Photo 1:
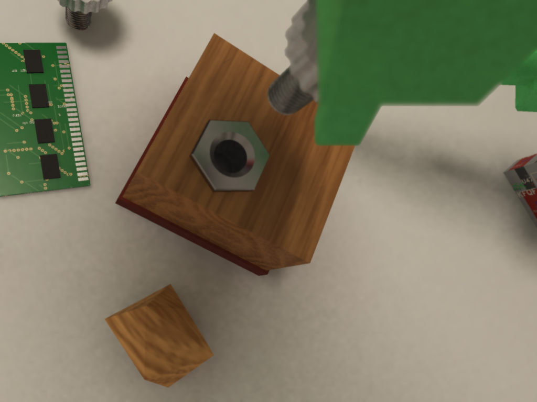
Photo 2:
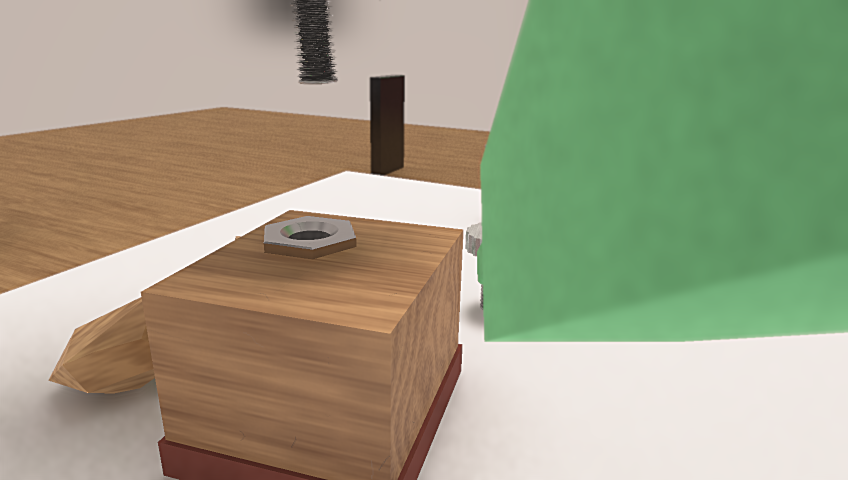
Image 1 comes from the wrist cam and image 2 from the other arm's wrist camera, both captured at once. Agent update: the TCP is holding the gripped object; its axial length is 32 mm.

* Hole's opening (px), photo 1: [232, 154]
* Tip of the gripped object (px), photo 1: [284, 97]
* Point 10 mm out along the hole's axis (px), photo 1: [243, 145]
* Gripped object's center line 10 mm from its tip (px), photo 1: [302, 82]
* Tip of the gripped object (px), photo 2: [318, 82]
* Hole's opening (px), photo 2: [309, 230]
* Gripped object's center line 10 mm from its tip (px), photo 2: [314, 39]
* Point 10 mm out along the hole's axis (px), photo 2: [307, 194]
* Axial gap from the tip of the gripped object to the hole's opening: 38.6 mm
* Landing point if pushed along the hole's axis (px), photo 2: [324, 231]
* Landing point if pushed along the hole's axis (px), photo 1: [235, 142]
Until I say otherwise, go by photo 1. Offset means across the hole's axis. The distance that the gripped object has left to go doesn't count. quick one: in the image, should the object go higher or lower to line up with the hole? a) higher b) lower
b
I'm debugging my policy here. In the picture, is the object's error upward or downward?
Upward
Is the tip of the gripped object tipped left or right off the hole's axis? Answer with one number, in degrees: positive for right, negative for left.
-1
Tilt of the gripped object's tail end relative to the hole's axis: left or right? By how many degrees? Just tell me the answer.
1° right
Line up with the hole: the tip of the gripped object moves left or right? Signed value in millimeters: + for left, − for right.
0.8
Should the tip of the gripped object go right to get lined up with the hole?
No
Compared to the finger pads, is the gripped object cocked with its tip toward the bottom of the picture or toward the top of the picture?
Up
